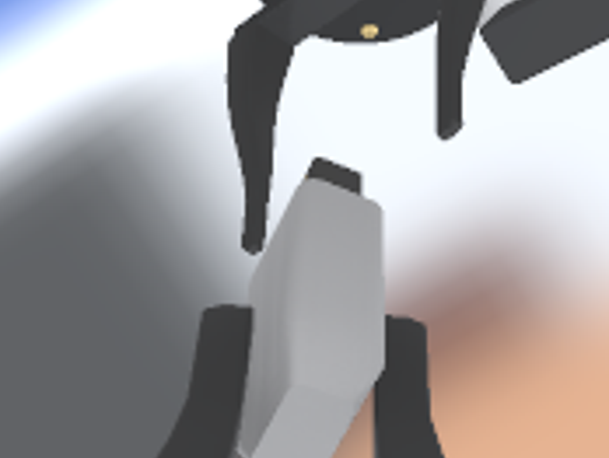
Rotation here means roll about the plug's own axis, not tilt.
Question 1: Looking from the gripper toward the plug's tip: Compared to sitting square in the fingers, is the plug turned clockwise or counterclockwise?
clockwise
